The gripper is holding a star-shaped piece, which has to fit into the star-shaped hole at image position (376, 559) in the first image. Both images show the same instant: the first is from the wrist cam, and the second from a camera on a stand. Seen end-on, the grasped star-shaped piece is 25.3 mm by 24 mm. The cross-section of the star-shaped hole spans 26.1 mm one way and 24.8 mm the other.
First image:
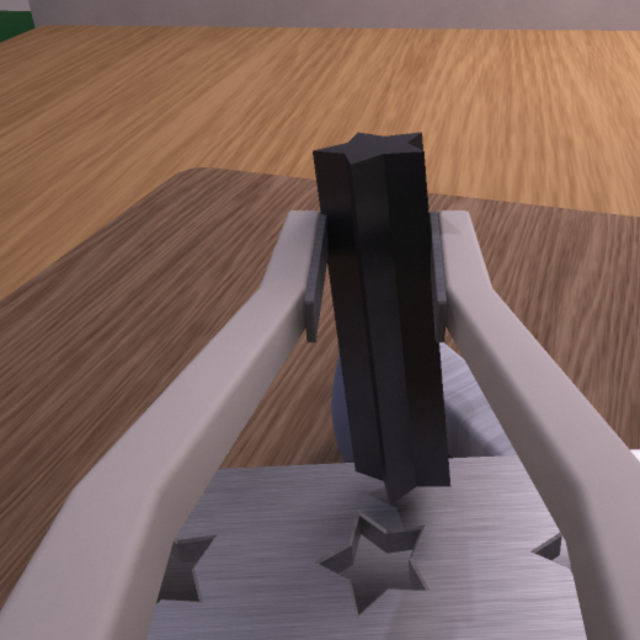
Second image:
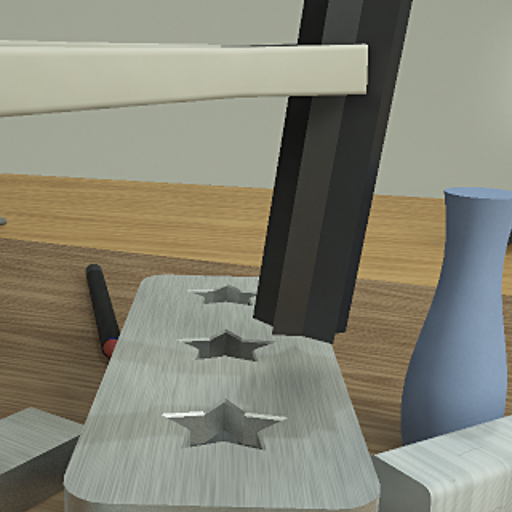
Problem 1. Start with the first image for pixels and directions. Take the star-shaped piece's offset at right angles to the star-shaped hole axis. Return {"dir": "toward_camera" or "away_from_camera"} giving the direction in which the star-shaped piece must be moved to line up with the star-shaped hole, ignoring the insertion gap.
{"dir": "toward_camera"}

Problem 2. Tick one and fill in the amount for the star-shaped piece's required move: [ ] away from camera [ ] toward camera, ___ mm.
Toward camera, 19 mm

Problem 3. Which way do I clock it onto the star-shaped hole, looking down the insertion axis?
Counterclockwise

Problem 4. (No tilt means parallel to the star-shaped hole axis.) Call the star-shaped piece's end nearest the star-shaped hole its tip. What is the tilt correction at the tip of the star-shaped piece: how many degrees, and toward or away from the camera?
7° away from the camera

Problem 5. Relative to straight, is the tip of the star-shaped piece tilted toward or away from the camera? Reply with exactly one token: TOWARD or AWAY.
TOWARD

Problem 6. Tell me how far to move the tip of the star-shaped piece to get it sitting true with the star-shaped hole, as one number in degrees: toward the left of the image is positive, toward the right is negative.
3°

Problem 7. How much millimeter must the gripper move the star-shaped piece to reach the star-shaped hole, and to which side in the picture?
8 mm to the left
